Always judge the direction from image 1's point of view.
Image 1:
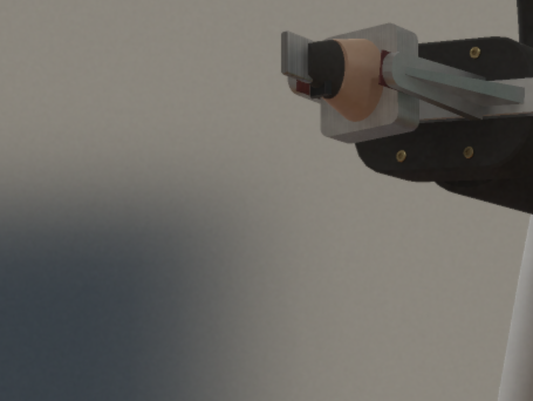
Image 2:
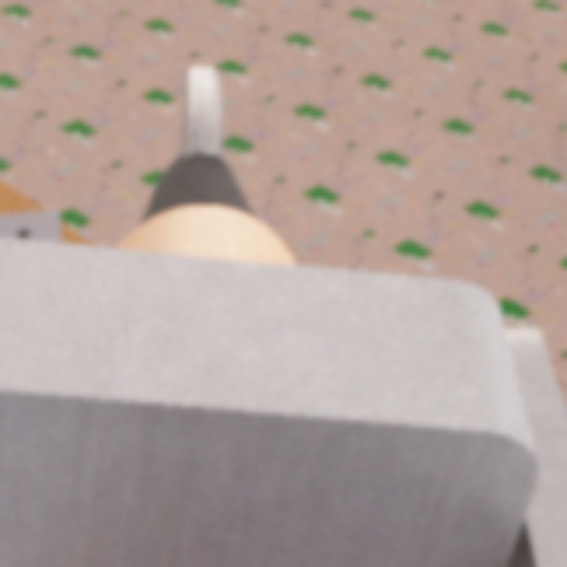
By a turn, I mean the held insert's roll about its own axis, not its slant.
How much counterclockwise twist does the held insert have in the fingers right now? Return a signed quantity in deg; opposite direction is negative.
+7

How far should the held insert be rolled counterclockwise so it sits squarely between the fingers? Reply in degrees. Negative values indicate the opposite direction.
-7
